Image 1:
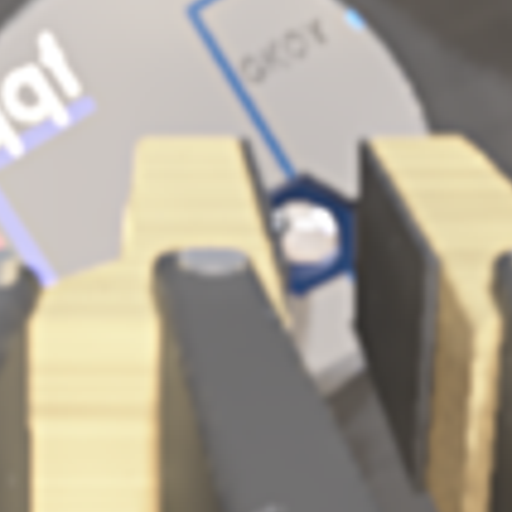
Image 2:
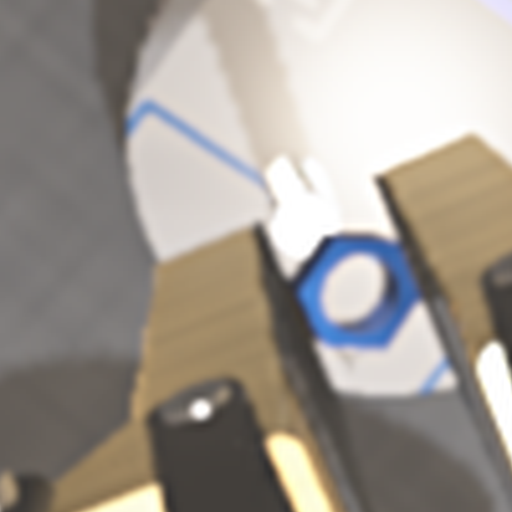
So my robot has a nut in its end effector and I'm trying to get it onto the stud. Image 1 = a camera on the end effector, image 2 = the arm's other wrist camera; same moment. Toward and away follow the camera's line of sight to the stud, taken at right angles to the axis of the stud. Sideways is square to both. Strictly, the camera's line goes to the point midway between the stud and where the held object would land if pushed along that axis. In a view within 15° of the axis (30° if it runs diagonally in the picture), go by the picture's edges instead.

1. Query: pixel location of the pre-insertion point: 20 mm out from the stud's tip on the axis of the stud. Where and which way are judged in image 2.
[326, 286]

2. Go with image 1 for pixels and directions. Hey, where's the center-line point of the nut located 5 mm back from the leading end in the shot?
[299, 240]

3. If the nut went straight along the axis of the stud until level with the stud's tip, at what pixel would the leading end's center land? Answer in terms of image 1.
[297, 207]

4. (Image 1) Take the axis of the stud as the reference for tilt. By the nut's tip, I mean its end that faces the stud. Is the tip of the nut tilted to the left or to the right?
The tip is tilted to the right.

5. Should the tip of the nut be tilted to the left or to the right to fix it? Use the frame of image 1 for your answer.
The tip should be tilted to the left.

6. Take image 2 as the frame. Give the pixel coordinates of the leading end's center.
[345, 283]

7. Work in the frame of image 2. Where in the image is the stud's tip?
[307, 225]

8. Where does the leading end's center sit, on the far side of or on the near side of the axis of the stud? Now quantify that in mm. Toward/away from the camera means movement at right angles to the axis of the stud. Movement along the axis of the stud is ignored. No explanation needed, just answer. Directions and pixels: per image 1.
4.6 mm to the near side

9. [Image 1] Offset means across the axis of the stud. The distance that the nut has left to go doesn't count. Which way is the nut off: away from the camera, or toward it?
toward

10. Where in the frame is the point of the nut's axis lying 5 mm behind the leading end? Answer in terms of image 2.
[361, 295]

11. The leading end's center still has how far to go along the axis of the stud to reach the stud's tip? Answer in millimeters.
6.9 mm

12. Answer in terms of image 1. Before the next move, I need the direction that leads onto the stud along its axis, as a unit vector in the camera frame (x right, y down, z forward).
[0.00, -0.26, 0.96]

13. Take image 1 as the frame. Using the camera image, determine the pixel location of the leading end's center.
[304, 226]

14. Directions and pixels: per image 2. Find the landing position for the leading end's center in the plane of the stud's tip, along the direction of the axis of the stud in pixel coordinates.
[338, 262]

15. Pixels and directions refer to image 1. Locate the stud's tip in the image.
[309, 250]

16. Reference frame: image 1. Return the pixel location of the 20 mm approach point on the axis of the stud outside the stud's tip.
[333, 315]
